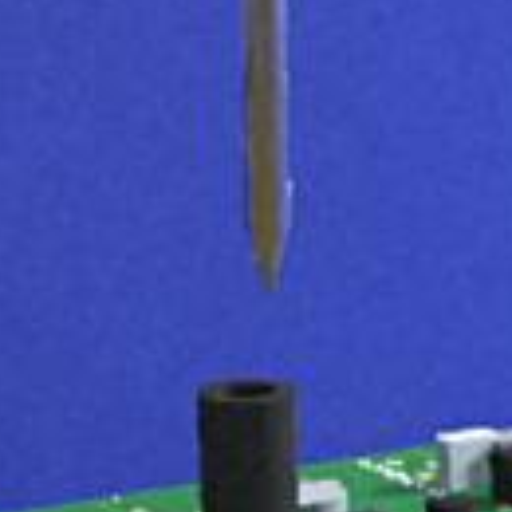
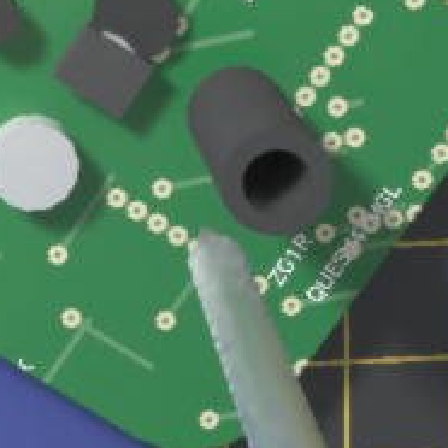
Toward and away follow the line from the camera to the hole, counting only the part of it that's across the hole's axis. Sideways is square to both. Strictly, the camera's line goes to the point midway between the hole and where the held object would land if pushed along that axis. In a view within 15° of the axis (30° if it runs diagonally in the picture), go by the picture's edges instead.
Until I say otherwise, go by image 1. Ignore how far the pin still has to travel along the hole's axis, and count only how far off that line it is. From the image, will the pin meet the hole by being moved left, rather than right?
Yes
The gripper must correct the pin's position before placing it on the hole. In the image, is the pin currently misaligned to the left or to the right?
To the right
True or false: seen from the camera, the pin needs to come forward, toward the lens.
True
